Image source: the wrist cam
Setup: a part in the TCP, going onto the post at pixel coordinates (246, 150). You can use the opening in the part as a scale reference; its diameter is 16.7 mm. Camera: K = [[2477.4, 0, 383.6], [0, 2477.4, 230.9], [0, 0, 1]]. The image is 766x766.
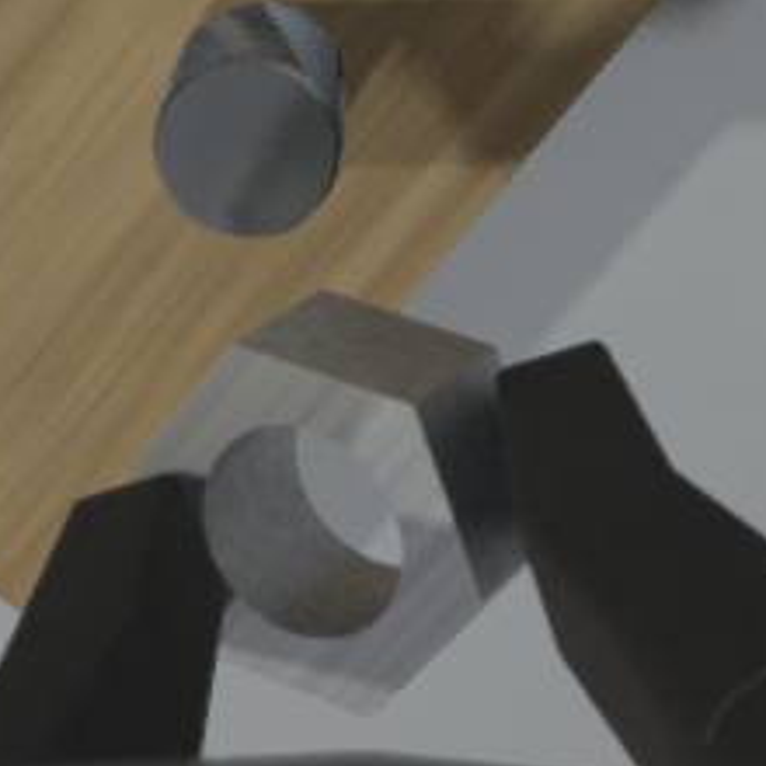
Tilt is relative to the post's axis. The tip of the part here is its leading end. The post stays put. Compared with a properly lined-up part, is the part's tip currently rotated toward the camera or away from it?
The tip is rotated 5.5° toward the camera.
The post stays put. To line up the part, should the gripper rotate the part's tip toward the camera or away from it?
Rotate the tip 5.5° away from the camera.
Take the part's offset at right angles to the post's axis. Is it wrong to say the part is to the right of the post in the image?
No
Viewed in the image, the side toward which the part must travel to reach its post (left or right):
Left
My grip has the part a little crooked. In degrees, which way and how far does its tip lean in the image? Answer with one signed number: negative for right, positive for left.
-27.7°
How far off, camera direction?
20.1 mm too far from the camera.
